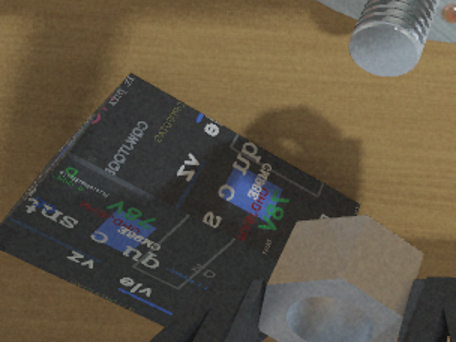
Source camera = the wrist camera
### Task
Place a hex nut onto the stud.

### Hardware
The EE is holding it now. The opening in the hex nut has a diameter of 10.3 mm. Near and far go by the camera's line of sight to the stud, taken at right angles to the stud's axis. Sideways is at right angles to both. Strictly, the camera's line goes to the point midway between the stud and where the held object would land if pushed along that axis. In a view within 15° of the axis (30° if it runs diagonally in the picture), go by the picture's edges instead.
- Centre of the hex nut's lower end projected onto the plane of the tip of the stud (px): (393, 147)
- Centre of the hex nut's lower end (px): (355, 257)
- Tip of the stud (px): (383, 51)
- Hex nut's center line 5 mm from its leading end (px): (340, 295)
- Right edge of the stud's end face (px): (417, 62)
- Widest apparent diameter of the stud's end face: 72 px
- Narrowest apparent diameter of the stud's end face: 52 px

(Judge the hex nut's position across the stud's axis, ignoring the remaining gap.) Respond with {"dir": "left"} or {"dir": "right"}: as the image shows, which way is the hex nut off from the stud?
{"dir": "right"}

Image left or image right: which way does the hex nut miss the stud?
Image right

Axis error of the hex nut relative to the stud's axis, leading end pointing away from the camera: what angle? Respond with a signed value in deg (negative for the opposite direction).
-1.0

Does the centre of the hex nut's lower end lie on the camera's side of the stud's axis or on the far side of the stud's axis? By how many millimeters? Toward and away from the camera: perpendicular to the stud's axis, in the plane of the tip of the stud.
17.5 mm to the far side

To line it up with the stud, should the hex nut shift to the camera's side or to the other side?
the camera's side
